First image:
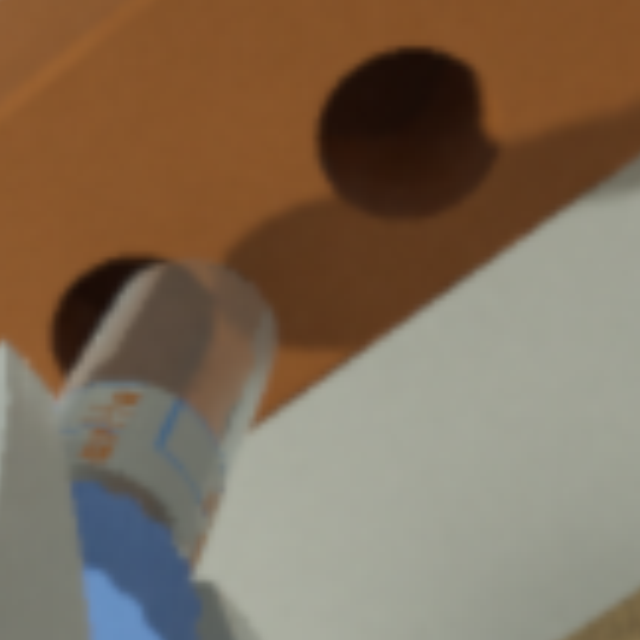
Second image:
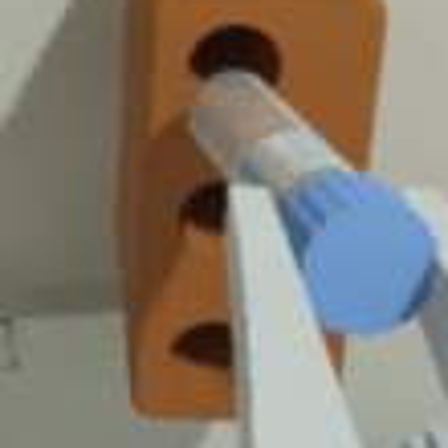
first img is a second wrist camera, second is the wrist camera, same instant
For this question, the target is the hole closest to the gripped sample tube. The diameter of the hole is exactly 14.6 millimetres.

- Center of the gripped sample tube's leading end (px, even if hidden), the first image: (195, 333)
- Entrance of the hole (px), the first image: (136, 335)
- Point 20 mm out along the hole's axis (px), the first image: (147, 427)
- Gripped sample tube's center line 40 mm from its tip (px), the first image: (93, 538)
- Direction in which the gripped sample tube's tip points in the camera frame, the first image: [0.33, -0.33, 0.88]
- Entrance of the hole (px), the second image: (234, 67)
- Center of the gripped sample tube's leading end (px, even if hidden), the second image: (229, 111)
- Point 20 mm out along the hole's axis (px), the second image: (251, 128)
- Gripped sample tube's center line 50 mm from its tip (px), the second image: (344, 240)
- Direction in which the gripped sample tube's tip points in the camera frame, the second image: [-0.12, -0.26, 0.96]
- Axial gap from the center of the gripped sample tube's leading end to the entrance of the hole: 6 mm
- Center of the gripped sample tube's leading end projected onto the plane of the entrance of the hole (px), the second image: (225, 95)
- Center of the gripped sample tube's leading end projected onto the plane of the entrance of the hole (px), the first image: (190, 310)

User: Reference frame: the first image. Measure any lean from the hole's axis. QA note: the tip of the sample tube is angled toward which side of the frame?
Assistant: Right

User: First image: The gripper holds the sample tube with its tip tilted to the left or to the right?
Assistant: The tip is tilted to the right.
